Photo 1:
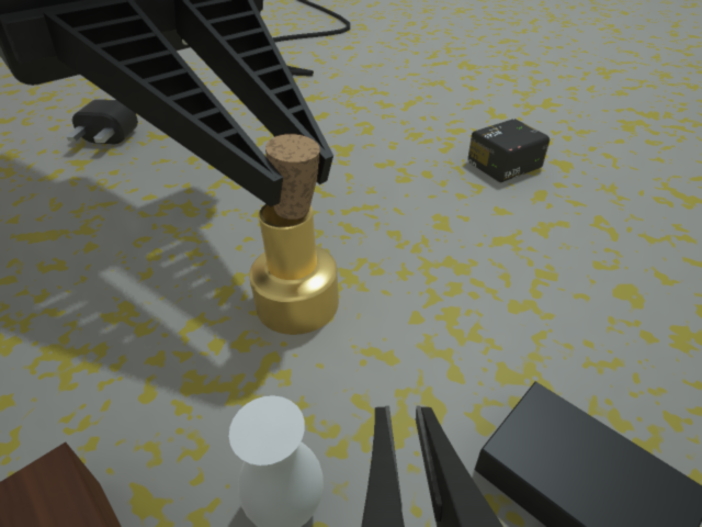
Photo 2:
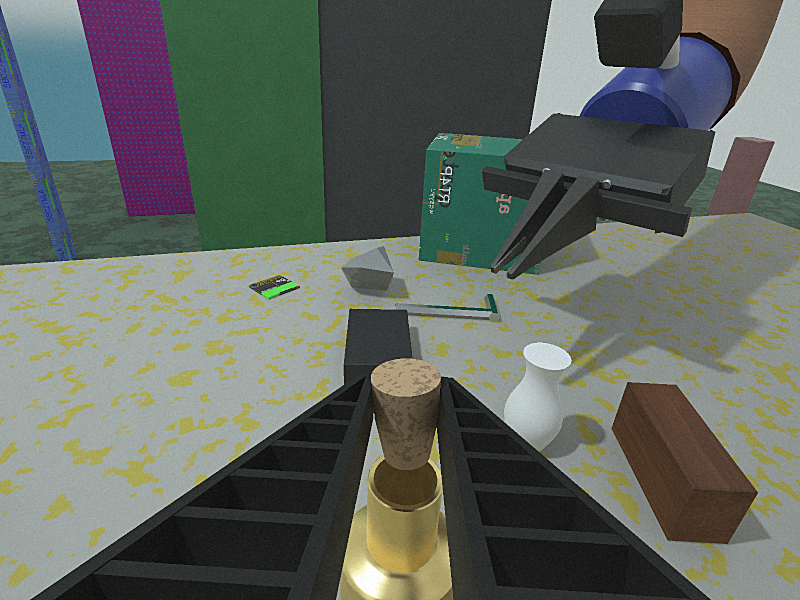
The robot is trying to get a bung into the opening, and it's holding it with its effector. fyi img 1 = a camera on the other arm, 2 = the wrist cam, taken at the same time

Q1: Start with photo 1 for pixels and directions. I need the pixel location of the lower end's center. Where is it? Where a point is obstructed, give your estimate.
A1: (292, 208)
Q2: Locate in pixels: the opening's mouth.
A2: (285, 211)
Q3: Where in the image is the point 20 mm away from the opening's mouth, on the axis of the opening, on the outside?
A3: (280, 170)
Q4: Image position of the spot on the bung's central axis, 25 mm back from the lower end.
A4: (292, 154)
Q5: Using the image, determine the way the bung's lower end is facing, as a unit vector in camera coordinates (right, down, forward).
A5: [-0.09, 0.73, 0.68]
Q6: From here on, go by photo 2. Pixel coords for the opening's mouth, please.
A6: (405, 477)
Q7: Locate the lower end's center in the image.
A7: (407, 453)
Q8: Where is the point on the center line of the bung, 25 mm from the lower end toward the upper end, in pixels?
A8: (405, 384)
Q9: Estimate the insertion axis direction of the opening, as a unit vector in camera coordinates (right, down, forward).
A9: [-0.04, 0.88, 0.48]
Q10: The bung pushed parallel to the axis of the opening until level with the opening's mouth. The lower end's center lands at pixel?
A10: (406, 463)
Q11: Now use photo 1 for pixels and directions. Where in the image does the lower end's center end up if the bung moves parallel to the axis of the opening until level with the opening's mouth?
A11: (293, 217)
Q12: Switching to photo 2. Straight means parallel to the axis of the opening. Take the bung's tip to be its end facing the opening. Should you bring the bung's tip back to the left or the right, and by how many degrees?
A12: The left, 4.0°
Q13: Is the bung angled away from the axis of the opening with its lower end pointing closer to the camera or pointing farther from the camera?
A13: Closer
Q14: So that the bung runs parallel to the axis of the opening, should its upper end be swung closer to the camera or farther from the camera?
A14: Closer
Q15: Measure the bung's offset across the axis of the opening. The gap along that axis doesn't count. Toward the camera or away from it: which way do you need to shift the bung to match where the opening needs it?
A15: Toward
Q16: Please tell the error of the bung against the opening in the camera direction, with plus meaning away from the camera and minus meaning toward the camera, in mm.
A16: +5.5 mm
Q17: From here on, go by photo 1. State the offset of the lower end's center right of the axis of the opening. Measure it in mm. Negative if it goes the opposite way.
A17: 2.8
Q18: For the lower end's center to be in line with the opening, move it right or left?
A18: Left
